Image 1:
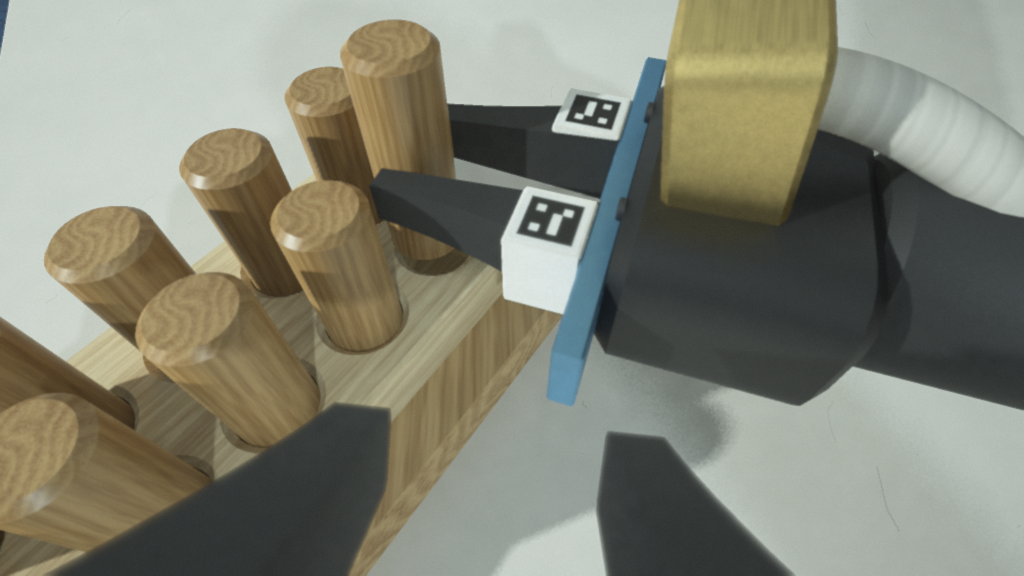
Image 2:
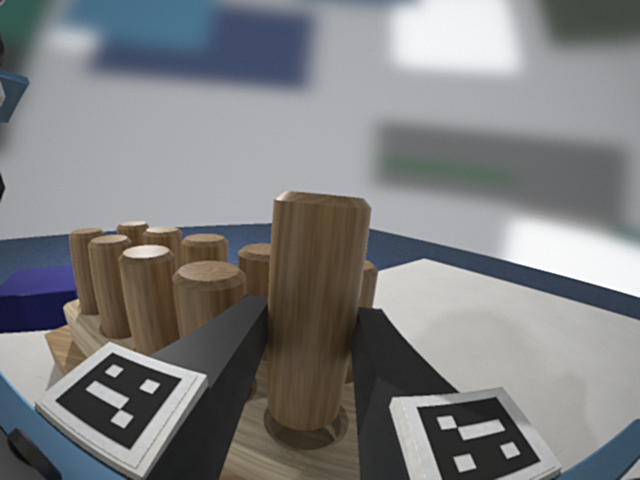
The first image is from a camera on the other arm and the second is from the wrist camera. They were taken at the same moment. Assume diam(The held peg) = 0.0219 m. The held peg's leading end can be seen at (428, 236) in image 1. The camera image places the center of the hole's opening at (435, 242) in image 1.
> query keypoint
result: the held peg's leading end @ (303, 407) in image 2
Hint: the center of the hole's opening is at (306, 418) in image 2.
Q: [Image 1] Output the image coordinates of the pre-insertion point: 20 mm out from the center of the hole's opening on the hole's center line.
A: (427, 197)

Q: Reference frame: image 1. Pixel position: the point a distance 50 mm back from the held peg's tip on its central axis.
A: (399, 95)

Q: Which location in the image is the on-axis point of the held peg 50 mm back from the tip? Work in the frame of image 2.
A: (318, 253)

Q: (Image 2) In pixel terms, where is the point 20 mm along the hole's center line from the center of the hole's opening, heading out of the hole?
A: (310, 373)

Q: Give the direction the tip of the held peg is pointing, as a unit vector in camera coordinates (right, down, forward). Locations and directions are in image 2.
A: [-0.09, 0.98, 0.18]

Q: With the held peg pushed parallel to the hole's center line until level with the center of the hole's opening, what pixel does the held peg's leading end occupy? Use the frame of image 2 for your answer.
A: (302, 414)

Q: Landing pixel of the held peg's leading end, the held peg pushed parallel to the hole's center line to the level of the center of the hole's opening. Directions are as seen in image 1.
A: (429, 244)

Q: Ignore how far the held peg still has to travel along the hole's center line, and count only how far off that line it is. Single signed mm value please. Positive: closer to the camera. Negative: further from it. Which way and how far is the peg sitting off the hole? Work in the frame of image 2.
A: -2

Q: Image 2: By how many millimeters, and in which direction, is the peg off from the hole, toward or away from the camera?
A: 2 mm away from the camera

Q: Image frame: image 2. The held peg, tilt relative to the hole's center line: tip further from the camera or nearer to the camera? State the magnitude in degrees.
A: nearer, 1 degree

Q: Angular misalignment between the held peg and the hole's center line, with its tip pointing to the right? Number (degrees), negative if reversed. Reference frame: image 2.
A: -1

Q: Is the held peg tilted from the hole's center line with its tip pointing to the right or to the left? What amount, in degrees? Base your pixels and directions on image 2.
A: left, 1 degree
